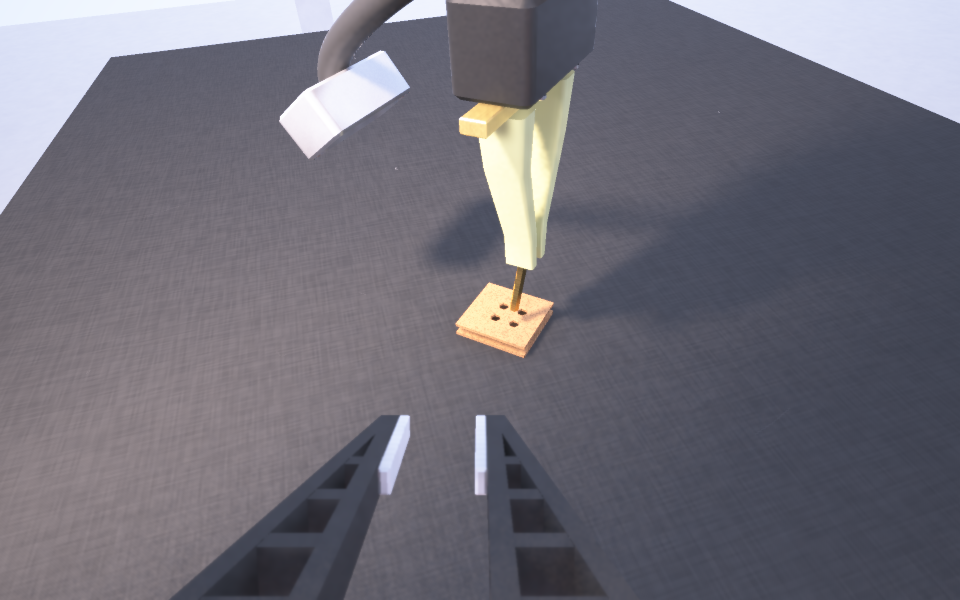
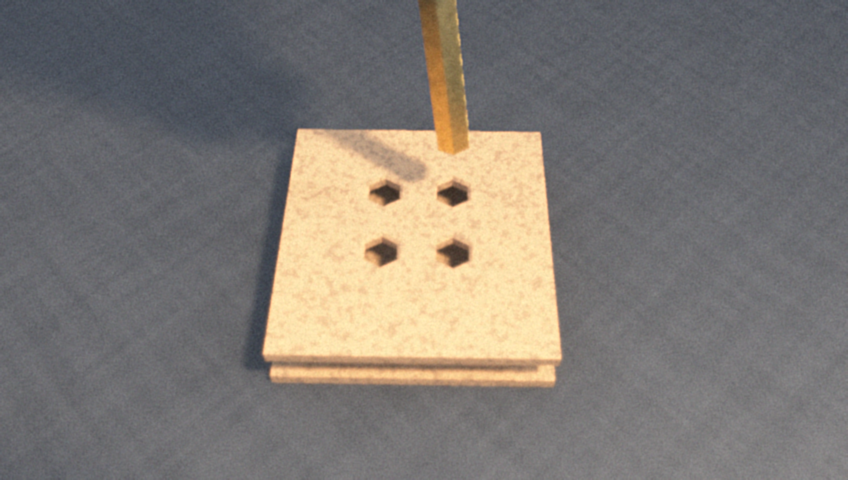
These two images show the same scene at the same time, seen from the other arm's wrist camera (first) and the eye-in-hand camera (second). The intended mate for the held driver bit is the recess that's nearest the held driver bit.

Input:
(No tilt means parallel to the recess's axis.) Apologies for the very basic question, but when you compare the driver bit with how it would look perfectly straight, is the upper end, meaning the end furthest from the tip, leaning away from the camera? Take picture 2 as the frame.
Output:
Yes
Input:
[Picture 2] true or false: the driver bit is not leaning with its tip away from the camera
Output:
true
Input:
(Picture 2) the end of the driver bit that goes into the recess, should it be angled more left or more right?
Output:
left
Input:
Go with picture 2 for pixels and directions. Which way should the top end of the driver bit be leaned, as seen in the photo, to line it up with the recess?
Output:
Right
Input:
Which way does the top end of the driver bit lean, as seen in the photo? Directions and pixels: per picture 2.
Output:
Left
